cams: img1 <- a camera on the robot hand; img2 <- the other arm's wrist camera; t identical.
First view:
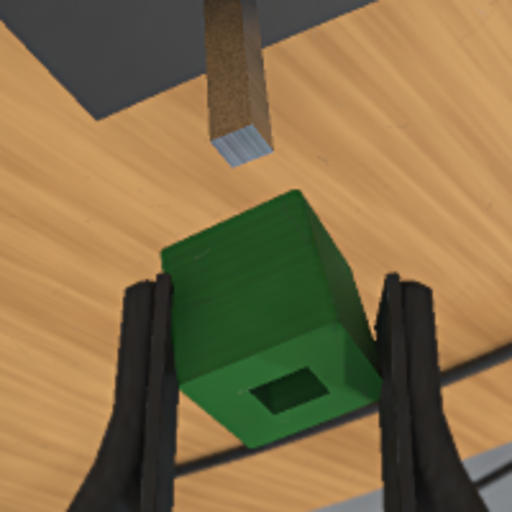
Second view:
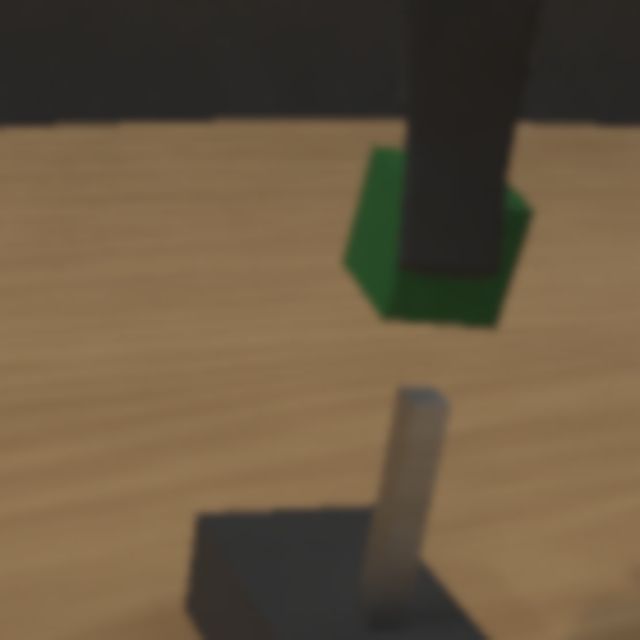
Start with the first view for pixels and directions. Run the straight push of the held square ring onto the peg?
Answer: No. Tilt the held square ring's rear end 6 deg to the left and 5 deg further from the camera, pivoting on its leading end. Twist it 3 deg anticlockwise, as seen from its rear end. Shift the held square ring 1.0 mm to the left and 4.2 mm nearer to the camera. Then slide it straight on.
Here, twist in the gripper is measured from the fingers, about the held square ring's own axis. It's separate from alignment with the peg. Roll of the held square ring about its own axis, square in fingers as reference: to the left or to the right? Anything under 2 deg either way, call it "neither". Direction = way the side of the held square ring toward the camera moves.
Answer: Left
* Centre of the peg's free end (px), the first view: [242, 146]
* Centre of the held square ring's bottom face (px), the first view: [259, 260]
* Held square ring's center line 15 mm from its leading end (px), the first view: [279, 347]
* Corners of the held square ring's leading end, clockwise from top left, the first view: [156, 249], [297, 185], [352, 269], [226, 323]
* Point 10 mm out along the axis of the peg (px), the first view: [246, 199]
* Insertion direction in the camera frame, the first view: [-0.09, -0.76, 0.64]
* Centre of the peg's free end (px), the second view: [424, 395]
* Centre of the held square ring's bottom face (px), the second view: [417, 296]
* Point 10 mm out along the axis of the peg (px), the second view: [434, 341]
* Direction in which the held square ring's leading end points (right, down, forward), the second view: [-0.19, 0.76, 0.63]
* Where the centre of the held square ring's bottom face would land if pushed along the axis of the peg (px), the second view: [400, 393]
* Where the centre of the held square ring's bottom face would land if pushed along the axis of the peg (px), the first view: [250, 164]
